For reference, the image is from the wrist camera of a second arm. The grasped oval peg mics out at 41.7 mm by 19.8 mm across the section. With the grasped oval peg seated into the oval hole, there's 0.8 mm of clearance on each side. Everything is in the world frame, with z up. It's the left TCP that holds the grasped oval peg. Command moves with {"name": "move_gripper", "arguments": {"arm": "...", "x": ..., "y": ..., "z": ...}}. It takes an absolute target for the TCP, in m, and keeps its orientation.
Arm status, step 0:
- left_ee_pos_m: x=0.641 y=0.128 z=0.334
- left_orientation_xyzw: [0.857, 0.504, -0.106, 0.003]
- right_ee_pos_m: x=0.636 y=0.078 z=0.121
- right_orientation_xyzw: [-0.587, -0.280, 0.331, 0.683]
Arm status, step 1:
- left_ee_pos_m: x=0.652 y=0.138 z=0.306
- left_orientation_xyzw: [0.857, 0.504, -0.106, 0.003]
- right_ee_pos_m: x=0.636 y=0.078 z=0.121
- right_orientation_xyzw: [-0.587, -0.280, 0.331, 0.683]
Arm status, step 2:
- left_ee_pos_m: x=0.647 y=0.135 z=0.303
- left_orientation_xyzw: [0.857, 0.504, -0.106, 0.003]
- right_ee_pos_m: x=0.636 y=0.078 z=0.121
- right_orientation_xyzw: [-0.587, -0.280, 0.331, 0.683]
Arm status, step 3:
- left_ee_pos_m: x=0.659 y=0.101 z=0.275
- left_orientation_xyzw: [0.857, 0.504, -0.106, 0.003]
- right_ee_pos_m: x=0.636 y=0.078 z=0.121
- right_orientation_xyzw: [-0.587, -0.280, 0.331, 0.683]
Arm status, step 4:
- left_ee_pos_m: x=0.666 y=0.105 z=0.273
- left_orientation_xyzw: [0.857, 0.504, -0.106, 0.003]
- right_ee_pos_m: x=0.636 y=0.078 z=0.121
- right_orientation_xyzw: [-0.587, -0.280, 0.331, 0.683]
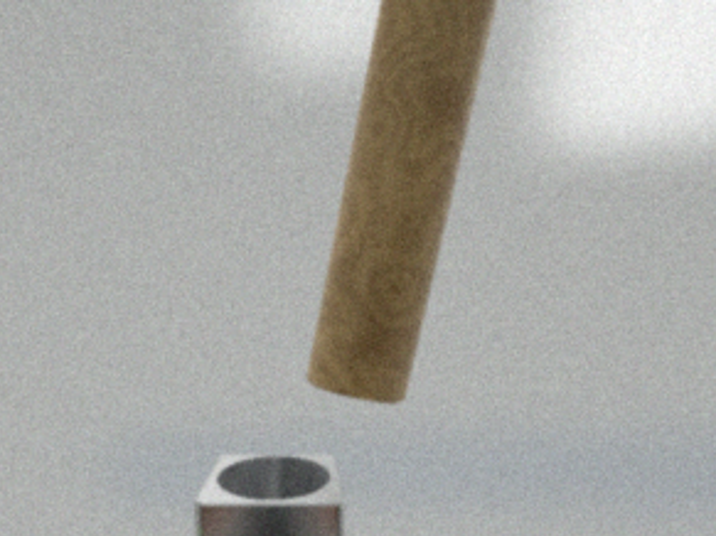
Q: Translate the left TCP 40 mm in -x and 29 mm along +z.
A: {"name": "move_gripper", "arguments": {"arm": "left", "x": 0.626, "y": 0.105, "z": 0.302}}
